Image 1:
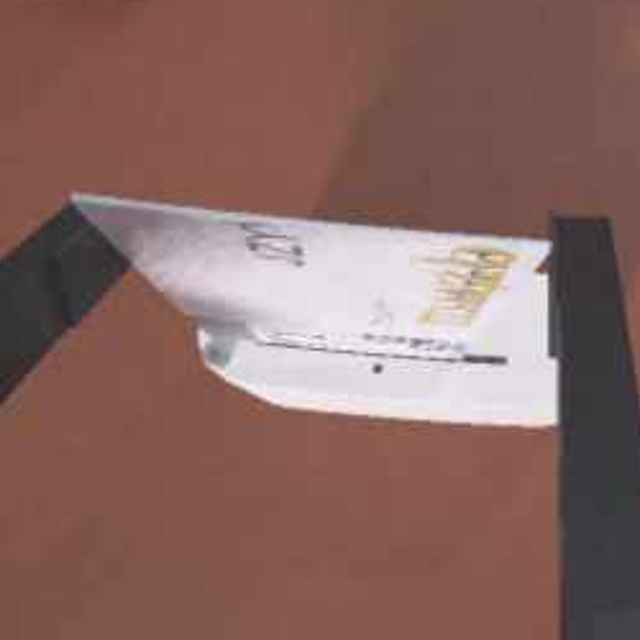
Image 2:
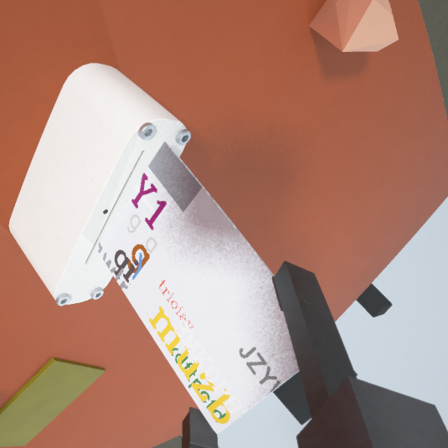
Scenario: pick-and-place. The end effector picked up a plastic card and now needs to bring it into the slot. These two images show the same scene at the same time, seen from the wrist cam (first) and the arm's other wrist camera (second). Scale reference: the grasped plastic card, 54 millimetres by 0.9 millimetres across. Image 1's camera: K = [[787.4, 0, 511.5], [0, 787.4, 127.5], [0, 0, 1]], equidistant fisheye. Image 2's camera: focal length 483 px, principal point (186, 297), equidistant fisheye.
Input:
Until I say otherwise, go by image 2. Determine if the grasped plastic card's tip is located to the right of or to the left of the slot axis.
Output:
right
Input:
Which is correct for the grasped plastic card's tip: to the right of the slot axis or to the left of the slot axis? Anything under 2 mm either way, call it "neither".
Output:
right
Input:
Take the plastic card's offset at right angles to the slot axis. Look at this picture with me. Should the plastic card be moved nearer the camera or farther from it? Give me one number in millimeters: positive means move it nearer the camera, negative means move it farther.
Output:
-5.7 mm
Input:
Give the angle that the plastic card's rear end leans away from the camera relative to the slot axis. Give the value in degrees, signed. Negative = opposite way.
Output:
3.0
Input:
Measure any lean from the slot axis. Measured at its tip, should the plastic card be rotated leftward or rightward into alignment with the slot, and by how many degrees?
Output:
Leftward, 5.7°
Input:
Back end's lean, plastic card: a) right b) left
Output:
b
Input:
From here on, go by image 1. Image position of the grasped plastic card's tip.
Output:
(333, 347)
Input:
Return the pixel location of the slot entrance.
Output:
(379, 351)
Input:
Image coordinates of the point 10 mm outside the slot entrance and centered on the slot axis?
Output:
(374, 343)
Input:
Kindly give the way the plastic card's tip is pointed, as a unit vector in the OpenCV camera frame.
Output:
[-0.18, 0.42, 0.89]
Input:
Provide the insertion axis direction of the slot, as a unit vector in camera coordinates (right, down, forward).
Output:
[-0.07, 0.44, 0.90]
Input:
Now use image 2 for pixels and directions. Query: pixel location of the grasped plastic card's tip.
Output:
(127, 198)
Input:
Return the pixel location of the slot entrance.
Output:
(112, 211)
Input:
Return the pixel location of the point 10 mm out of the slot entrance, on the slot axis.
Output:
(126, 227)
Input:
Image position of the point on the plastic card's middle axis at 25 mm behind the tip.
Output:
(163, 248)
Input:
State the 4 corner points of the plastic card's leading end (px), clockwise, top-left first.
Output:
(162, 144), (163, 144), (98, 245), (97, 245)
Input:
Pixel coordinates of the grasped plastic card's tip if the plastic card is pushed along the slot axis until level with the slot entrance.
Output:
(121, 191)
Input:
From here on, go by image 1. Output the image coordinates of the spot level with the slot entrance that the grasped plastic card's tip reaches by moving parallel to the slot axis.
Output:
(336, 350)
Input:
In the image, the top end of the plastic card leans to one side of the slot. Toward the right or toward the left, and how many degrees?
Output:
Toward the right, 6.4°
